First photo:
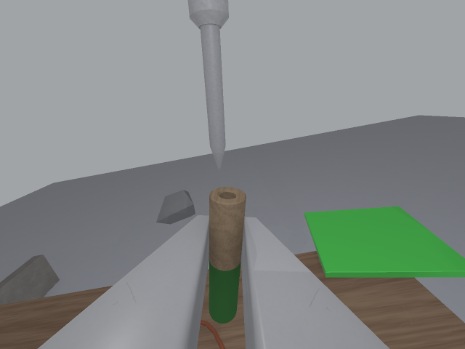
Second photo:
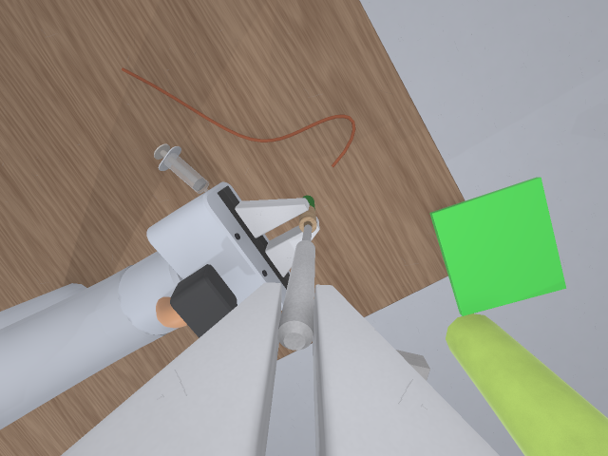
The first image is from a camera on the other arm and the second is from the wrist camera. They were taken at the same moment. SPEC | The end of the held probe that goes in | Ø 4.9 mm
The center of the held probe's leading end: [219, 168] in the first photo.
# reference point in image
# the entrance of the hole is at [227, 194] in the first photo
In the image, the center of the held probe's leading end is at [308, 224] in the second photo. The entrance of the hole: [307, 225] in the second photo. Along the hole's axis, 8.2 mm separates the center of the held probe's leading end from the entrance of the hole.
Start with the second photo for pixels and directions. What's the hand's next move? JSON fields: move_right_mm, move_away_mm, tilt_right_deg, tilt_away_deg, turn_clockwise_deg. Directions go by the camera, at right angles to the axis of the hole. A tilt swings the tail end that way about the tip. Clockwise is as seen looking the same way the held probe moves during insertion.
{"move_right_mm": -0.3, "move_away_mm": 3.7, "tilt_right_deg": 3, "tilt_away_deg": 4, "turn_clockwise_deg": 0}
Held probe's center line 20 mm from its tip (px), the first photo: [214, 102]
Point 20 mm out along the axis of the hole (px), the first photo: [230, 133]
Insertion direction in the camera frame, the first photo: [-0.05, 0.93, 0.37]
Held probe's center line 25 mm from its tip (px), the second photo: [306, 238]
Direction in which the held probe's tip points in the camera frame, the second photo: [0.05, -0.31, 0.95]
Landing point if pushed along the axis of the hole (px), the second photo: [308, 220]
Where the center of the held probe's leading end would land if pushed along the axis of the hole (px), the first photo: [218, 191]
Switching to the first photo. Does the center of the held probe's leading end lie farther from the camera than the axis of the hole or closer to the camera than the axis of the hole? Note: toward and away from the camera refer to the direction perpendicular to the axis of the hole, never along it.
Farther
